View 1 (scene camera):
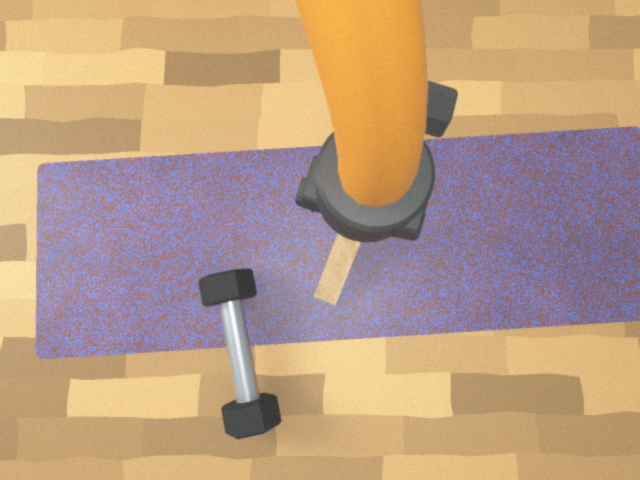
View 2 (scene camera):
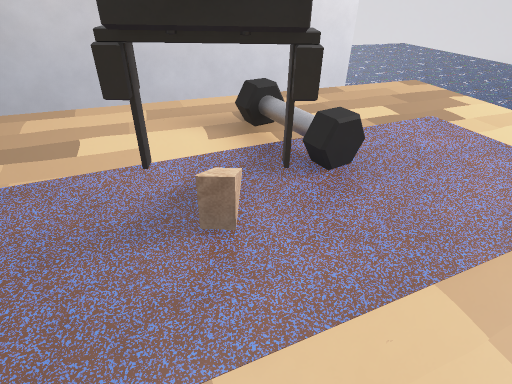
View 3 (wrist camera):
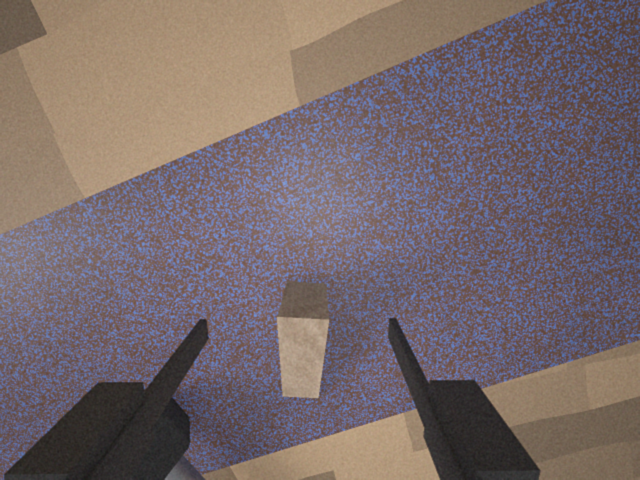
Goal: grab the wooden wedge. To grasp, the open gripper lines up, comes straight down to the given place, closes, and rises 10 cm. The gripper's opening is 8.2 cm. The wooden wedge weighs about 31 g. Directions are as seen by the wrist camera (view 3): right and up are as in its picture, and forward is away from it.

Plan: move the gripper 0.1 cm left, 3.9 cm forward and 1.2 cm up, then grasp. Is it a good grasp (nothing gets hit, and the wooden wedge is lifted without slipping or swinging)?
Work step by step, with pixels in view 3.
Open fingertips: [233, 288] and [371, 287]
Their height above the table: 1.1 cm
Way in: clear.
The fingers overlap it by 3.2 cm from their tips.
Width at the pads: 2.4 cm
Once gripped, the pads press on it head-on.
Weight: about 31 g
Center of mass: [303, 338], 3.0 cm horizontally from the middle of where it's gripped
The pads can hold that.
Answer: Yes

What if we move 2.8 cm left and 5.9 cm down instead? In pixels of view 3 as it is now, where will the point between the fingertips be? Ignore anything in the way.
[237, 458]

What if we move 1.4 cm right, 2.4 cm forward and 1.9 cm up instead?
[328, 279]

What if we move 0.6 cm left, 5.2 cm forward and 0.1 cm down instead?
[295, 303]

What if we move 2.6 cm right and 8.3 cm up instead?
[356, 146]

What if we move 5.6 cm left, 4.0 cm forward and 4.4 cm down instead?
[210, 380]
